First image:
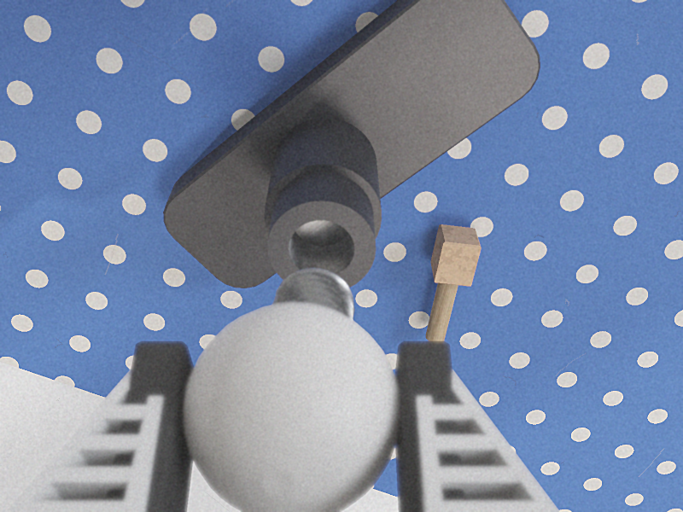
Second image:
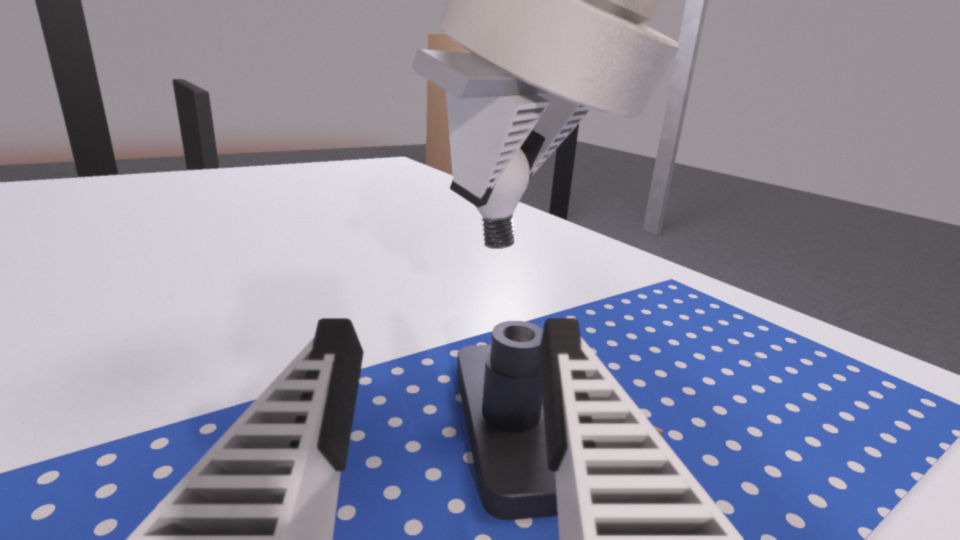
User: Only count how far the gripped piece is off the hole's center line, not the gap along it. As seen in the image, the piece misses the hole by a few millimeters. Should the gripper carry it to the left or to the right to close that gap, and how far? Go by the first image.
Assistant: To the right, 1 mm
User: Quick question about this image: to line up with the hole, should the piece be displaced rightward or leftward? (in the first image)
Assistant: It should be displaced rightward.
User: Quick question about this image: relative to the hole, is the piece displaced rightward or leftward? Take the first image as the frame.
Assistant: It's displaced leftward.
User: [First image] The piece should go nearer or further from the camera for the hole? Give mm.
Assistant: Further, 14 mm.
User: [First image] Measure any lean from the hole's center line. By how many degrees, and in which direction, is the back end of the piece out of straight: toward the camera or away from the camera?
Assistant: 7°, toward the camera
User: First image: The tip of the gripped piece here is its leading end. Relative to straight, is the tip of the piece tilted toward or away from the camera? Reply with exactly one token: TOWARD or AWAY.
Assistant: AWAY
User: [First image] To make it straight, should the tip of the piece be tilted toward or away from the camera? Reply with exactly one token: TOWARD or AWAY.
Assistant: TOWARD
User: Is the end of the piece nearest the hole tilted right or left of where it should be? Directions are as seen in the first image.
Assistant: right
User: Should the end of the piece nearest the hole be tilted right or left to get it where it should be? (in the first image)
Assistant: left
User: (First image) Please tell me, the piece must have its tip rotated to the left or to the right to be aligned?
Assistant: To the left.
